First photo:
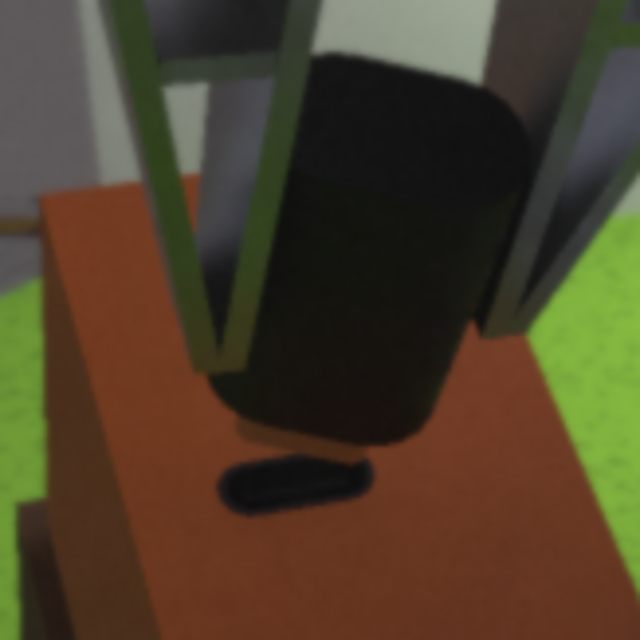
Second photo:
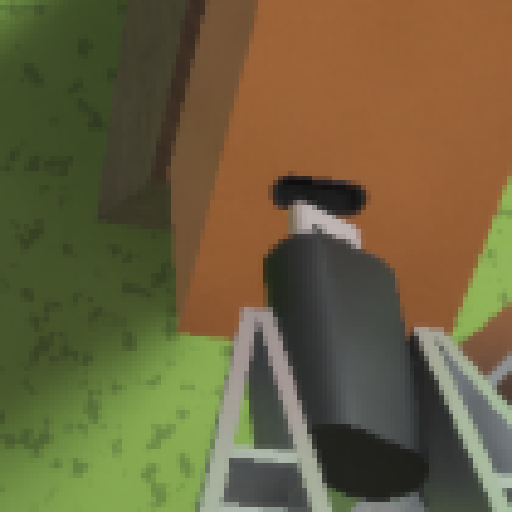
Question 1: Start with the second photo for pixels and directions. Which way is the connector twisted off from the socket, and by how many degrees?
Clockwise, 23°
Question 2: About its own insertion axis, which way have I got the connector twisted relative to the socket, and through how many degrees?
Clockwise, through 23 degrees.
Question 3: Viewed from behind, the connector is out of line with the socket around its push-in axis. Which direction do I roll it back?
Counterclockwise
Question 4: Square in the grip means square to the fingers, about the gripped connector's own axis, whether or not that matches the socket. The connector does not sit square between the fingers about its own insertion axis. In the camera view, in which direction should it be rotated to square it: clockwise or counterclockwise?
Counterclockwise
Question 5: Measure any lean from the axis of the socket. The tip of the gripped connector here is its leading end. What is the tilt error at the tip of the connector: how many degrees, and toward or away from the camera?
11° toward the camera
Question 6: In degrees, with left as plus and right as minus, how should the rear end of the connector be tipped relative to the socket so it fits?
-2°
